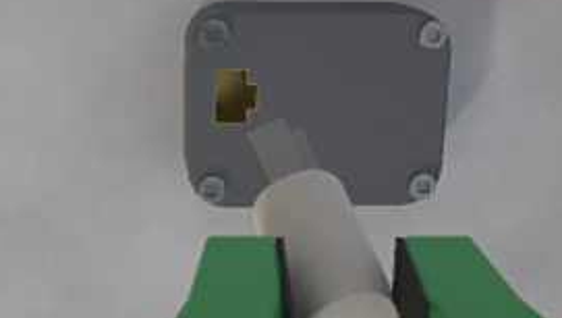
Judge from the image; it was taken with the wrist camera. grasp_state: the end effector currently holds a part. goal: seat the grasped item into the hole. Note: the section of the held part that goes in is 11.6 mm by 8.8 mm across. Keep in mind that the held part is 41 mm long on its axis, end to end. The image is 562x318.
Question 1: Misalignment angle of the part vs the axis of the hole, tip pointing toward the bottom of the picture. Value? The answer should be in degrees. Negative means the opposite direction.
-22

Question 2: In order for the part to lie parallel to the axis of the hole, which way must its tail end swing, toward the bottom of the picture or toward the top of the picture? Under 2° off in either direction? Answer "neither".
Up

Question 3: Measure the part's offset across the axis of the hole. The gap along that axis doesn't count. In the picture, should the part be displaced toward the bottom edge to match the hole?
Yes

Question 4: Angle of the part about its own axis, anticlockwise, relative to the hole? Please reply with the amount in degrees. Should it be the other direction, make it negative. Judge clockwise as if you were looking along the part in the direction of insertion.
27

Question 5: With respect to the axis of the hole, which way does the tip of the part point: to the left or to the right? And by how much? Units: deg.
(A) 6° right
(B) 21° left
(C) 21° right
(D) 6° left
D

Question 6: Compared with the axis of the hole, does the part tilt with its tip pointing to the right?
No

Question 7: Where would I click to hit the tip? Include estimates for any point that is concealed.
[275, 149]

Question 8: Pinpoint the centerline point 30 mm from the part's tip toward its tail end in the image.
[328, 274]

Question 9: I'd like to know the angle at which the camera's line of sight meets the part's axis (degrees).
40°

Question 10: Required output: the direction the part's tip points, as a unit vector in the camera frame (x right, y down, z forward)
[-0.21, -0.58, 0.79]

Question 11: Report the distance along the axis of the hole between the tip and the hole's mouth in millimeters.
Hard to tell from nearly end-on: probably 56 to 80 mm. A look from the side would settle it.

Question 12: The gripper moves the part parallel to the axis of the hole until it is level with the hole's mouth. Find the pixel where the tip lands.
[231, 77]

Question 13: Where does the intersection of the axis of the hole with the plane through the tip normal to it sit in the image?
[275, 174]

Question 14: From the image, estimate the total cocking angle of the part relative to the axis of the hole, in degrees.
23°
